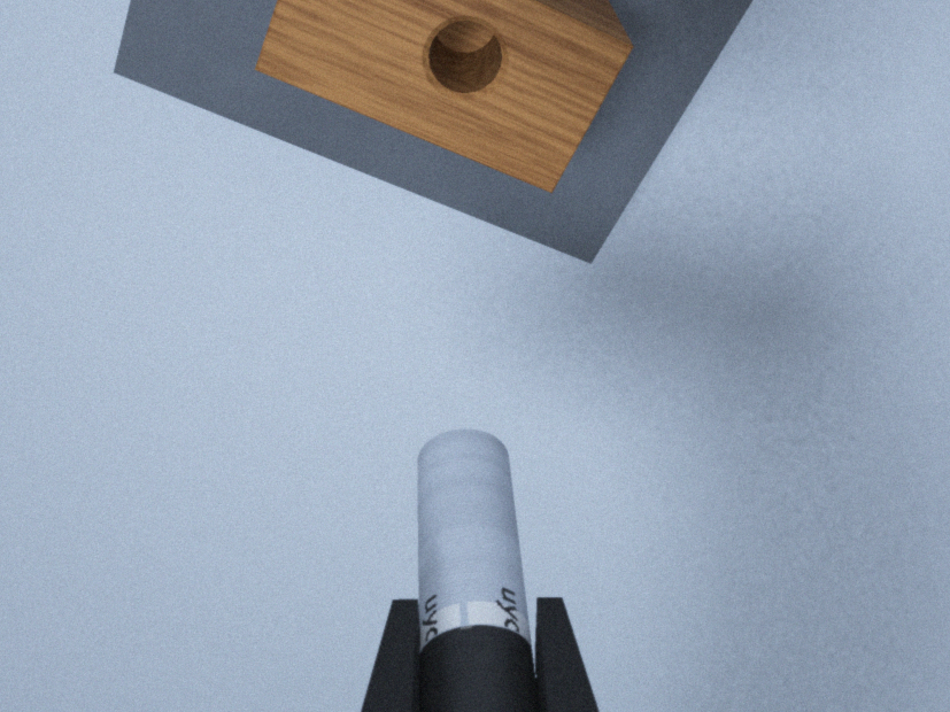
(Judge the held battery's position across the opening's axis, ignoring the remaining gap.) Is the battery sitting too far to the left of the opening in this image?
Yes

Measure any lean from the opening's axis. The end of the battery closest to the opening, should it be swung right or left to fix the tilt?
It should be swung right.

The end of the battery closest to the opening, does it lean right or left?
It leans left.

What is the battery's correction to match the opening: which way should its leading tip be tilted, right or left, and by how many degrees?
Right, 3 degrees

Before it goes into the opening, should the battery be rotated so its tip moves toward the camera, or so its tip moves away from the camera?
It should be rotated so its tip moves away from the camera.

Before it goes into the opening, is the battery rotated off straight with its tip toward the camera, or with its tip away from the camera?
It's rotated with its tip toward the camera.

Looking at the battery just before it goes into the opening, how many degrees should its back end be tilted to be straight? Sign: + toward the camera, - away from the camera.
+4°

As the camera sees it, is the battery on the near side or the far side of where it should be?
the far side

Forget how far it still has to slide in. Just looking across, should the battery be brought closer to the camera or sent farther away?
closer
